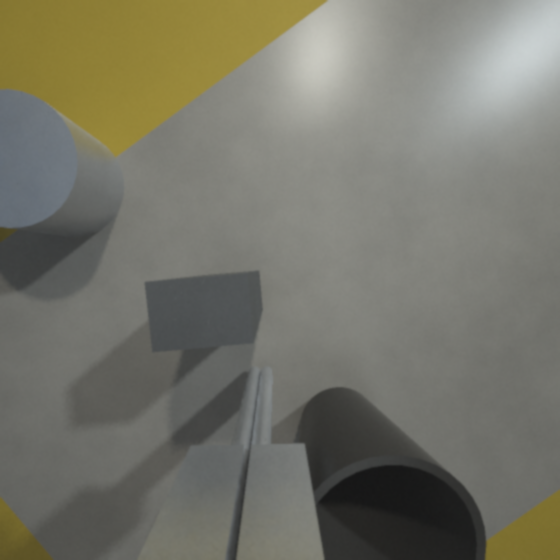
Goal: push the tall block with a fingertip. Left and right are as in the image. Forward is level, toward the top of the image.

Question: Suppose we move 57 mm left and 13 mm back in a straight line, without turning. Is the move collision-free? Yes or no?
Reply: Yes
